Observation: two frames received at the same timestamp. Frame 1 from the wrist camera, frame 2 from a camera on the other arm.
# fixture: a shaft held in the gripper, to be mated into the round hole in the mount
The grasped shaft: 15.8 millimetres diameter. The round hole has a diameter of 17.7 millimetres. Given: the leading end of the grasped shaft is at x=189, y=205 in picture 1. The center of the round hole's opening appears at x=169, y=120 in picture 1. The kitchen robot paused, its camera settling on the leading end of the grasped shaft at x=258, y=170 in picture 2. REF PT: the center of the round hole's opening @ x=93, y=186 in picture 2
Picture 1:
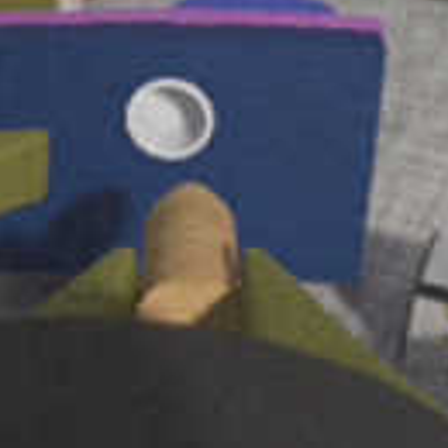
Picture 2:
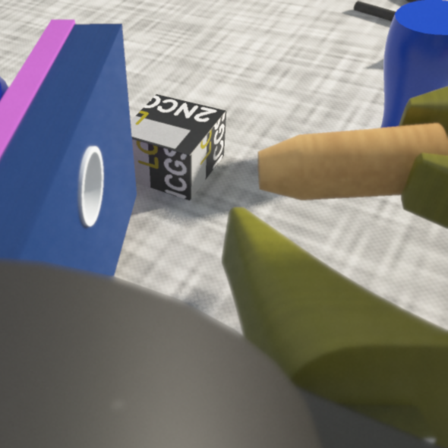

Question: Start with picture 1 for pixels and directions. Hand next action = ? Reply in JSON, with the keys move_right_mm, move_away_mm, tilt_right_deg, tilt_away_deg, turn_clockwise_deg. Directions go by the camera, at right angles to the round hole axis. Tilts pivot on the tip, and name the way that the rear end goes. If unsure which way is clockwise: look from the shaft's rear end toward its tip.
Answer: {"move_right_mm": -8.0, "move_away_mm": 3.1, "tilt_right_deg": -4, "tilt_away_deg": 6, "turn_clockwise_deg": 0}
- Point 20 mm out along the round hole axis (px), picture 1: x=158, y=160
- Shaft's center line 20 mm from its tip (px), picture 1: x=189, y=258
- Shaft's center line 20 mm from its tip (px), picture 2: x=347, y=164
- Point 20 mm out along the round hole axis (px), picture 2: x=171, y=191
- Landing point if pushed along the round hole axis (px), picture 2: x=100, y=161
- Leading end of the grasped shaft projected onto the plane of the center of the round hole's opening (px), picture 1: x=205, y=116
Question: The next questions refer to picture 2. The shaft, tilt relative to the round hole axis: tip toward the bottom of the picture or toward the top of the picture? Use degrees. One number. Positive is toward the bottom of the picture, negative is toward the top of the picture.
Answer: 7
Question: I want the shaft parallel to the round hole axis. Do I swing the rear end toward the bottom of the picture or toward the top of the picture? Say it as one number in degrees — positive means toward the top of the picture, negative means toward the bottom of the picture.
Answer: -7
